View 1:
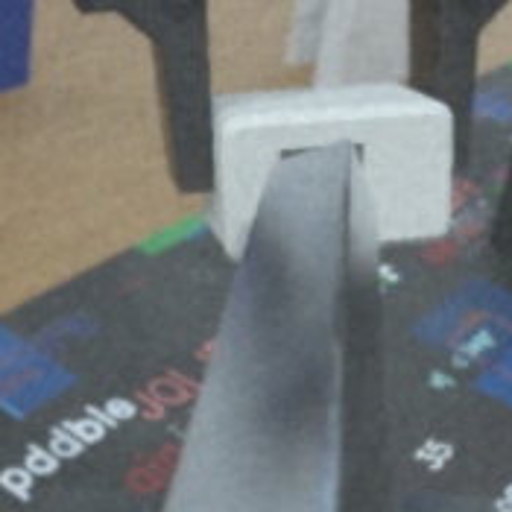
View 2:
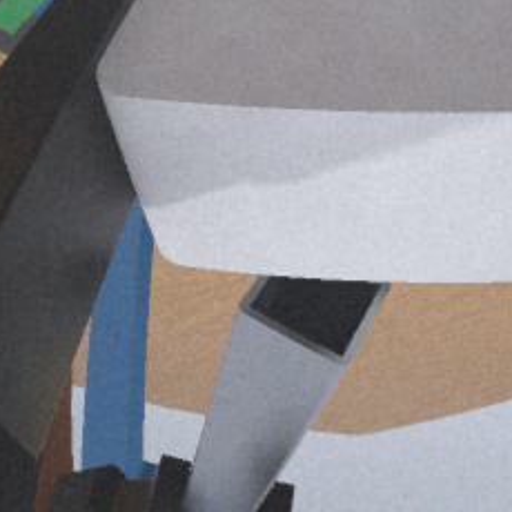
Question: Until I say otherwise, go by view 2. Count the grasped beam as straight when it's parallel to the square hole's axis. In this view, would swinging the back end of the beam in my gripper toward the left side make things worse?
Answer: Yes

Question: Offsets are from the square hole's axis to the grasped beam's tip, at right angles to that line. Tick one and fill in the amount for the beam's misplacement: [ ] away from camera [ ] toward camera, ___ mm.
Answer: Toward camera, 3 mm

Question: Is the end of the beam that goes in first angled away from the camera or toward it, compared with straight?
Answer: toward

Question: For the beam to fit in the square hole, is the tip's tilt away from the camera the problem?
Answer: No

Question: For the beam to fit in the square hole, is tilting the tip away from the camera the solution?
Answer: Yes

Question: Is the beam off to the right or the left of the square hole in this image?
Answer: The left
